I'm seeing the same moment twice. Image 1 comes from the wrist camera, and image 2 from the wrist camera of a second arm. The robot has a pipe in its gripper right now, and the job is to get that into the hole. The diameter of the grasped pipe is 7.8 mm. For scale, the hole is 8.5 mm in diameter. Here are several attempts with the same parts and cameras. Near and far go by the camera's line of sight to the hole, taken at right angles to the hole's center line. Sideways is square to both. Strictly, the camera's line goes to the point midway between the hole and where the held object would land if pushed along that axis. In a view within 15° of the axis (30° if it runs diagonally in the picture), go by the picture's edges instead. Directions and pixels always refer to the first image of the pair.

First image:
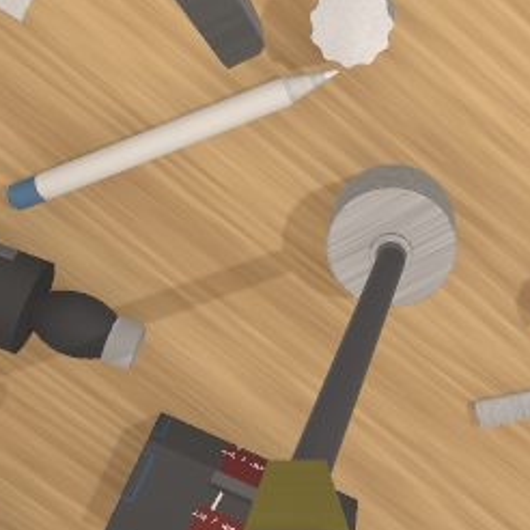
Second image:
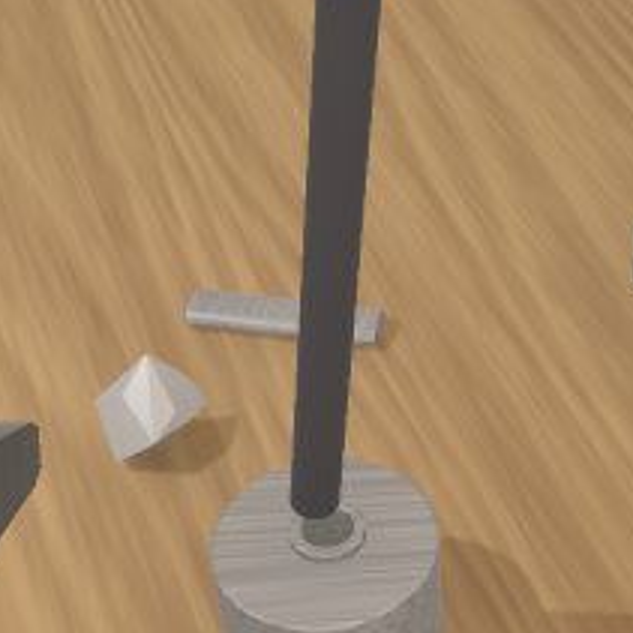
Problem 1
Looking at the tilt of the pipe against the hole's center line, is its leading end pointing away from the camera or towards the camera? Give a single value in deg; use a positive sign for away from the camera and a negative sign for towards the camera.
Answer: -1

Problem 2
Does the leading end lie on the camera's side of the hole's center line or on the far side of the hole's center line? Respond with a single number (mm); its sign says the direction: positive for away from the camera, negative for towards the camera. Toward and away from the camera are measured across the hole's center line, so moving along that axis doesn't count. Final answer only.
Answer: -2.3
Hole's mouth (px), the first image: (390, 255)
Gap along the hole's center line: 8.5 mm

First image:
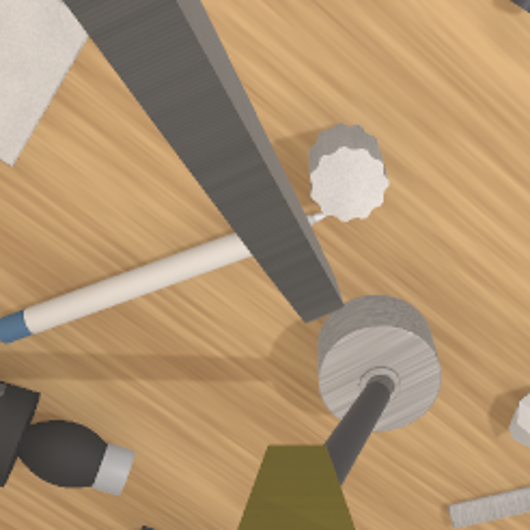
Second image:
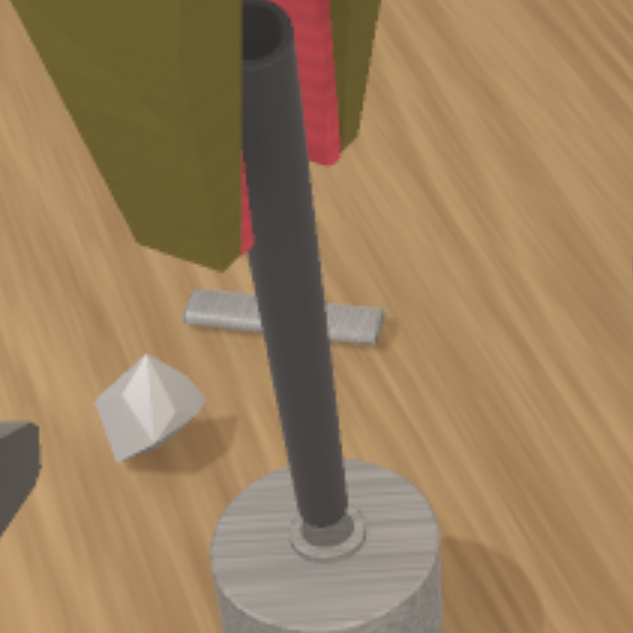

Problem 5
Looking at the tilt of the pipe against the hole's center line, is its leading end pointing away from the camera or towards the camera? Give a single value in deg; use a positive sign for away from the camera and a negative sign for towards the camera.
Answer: 22

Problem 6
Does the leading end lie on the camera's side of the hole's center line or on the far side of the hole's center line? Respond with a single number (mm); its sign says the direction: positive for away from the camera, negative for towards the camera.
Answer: -4.0
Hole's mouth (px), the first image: (380, 387)
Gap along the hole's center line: 10.1 mm

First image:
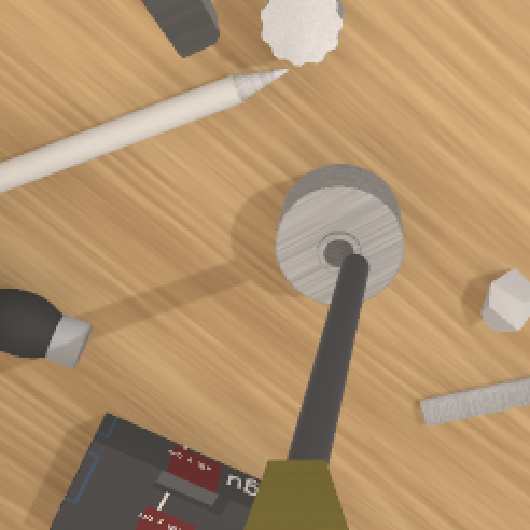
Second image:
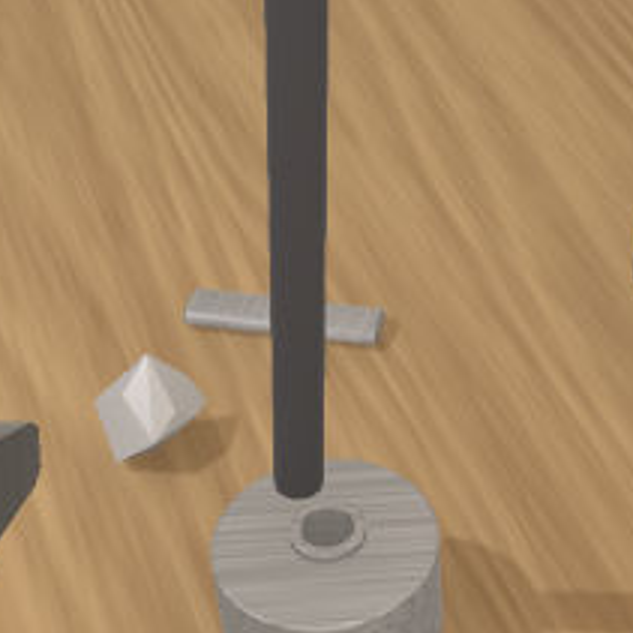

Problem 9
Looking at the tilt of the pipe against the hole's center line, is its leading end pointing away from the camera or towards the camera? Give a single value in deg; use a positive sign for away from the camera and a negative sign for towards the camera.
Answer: 0

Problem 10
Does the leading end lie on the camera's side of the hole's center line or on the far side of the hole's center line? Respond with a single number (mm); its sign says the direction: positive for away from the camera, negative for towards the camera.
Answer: 0.1
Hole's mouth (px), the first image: (339, 254)
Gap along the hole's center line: 8.5 mm

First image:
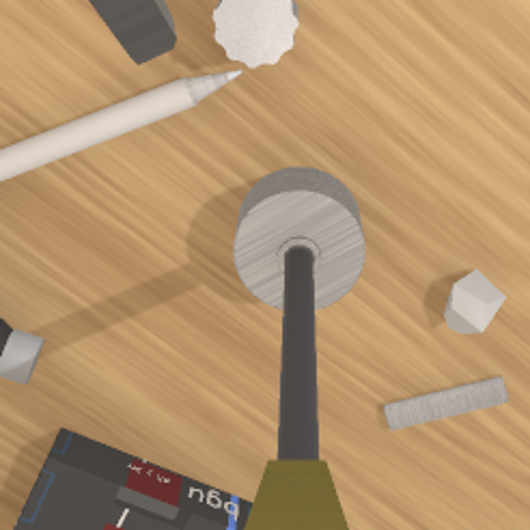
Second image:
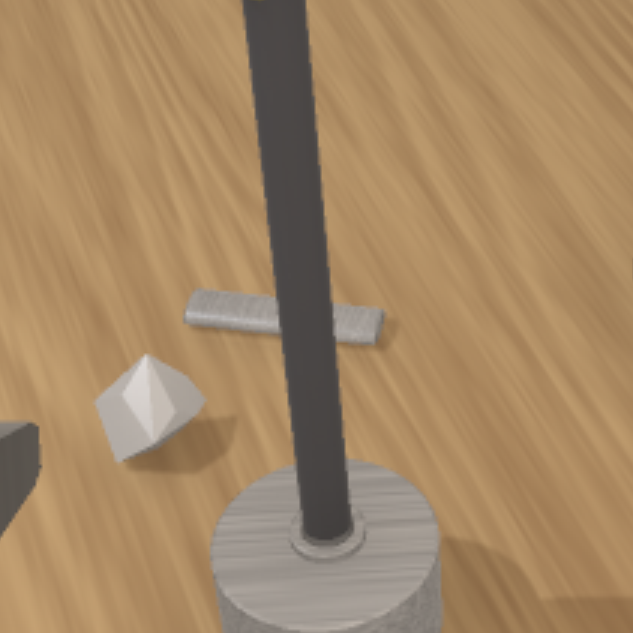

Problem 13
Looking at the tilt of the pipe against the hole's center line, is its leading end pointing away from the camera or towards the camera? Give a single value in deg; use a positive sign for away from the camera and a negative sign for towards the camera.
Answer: 0

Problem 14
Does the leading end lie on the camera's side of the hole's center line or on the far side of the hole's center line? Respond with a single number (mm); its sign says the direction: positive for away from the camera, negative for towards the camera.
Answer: 0.0
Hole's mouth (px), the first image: (299, 259)
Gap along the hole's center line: 1.1 mm

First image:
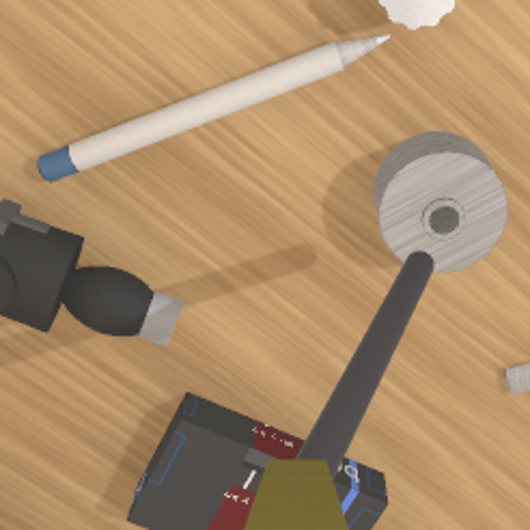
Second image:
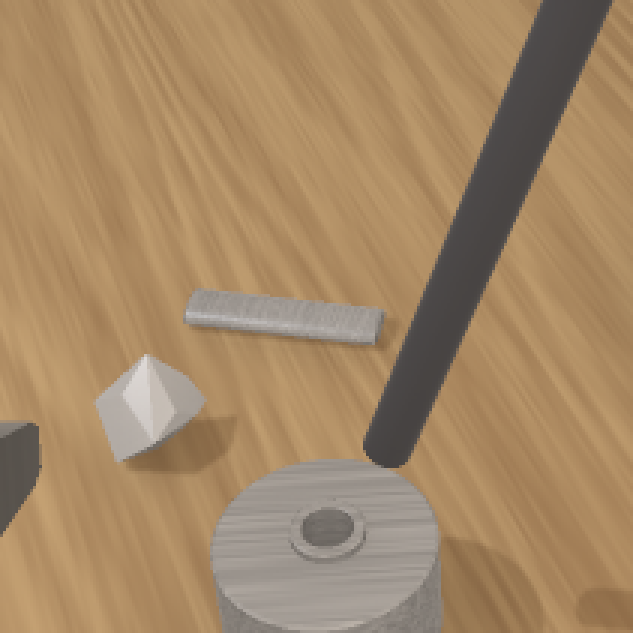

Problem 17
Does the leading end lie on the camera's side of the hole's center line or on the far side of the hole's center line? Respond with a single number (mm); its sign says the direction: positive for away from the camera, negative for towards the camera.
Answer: 2.9
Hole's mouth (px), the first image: (444, 220)
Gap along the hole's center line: 16.0 mm

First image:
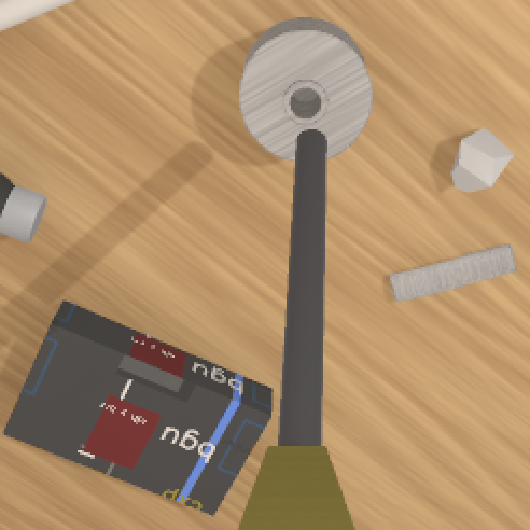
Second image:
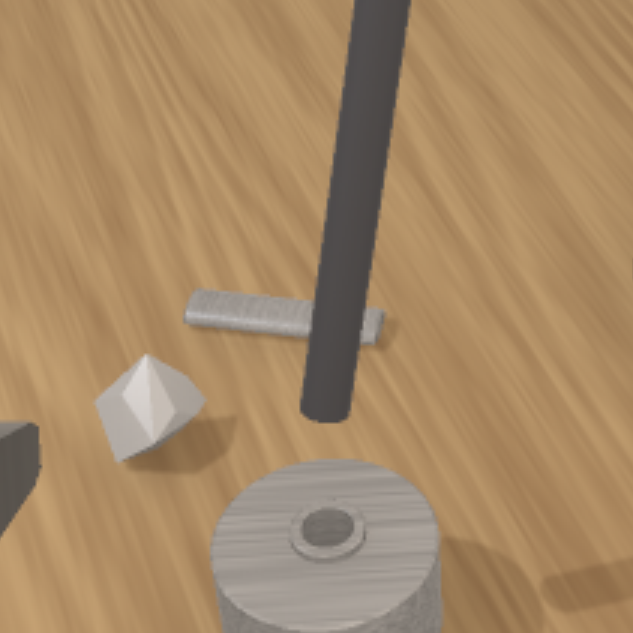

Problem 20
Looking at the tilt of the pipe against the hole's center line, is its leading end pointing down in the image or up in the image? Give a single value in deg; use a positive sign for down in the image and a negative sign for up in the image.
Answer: -18

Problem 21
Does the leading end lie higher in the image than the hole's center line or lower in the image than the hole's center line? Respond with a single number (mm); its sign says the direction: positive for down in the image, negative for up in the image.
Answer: 4.5
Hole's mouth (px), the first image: (305, 103)
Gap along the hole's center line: 21.5 mm
